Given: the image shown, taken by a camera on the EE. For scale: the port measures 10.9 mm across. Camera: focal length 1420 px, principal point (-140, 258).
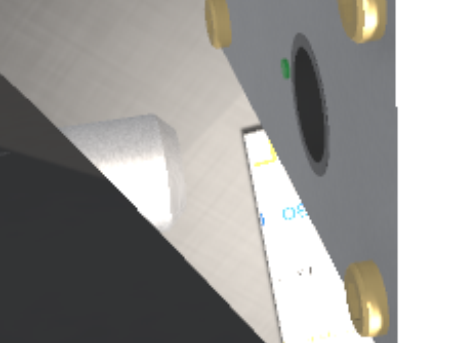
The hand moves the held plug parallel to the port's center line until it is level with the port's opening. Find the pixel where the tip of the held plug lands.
(340, 142)

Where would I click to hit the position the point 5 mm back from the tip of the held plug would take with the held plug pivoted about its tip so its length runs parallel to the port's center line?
(121, 179)

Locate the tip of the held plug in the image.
(179, 169)

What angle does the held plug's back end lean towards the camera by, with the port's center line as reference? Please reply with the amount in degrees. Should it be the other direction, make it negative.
-1

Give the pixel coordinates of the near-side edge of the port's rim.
(322, 101)

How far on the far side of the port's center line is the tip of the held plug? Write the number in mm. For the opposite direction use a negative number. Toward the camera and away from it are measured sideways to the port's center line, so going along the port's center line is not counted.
-9.7

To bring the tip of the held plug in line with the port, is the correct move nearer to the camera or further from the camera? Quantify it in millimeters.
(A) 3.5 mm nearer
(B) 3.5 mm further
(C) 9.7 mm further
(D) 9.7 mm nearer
C

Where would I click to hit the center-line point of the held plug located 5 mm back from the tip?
(121, 178)

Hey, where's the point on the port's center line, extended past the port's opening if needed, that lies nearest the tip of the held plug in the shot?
(160, 130)

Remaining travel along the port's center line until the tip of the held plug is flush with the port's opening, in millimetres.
13.7 mm

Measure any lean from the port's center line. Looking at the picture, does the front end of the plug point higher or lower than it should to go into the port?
lower

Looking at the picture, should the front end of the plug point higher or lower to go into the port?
higher
